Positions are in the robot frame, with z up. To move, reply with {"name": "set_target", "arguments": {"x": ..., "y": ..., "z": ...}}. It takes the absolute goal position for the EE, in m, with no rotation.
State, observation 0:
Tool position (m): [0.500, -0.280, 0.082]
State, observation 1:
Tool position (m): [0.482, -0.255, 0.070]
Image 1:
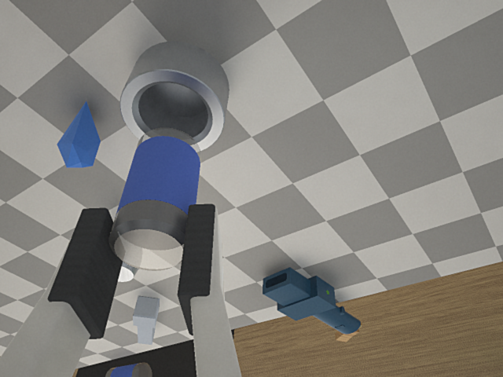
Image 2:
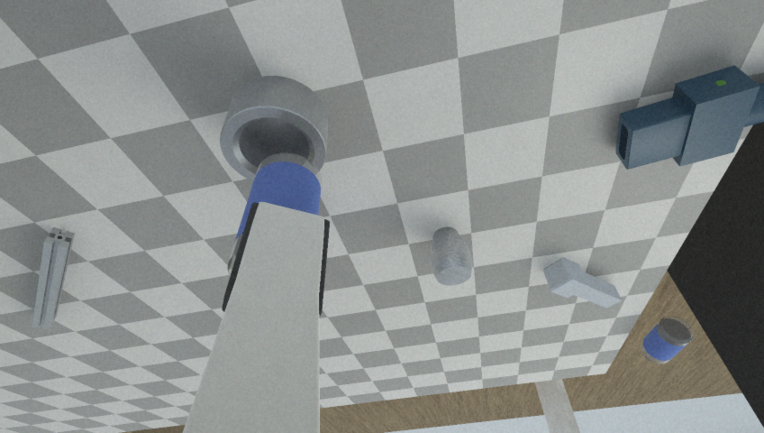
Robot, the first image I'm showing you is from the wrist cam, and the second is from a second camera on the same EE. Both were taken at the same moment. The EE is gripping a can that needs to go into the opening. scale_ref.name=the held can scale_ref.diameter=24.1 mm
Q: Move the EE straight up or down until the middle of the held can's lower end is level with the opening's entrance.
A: {"name": "set_target", "arguments": {"x": 0.482, "y": -0.255, "z": 0.058}}
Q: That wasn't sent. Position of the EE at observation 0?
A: [0.500, -0.280, 0.082]
